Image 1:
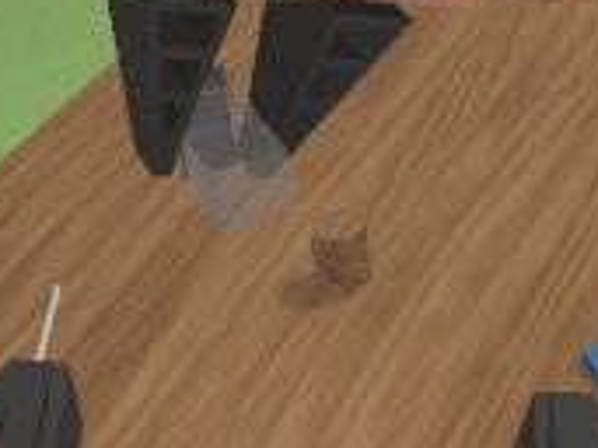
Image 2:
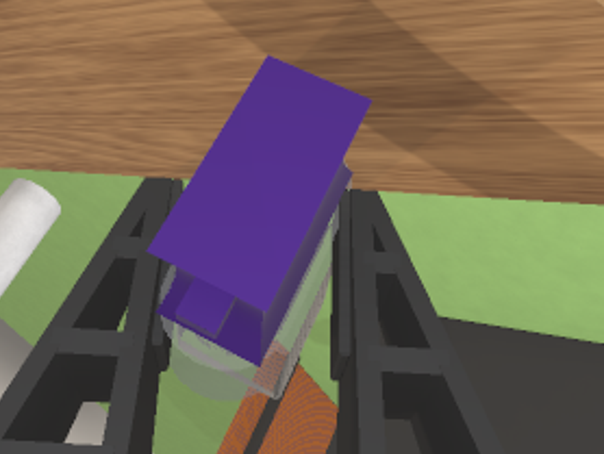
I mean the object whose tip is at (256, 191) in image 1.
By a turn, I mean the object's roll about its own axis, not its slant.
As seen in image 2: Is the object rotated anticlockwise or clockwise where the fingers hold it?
Clockwise

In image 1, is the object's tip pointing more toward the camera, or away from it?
Toward
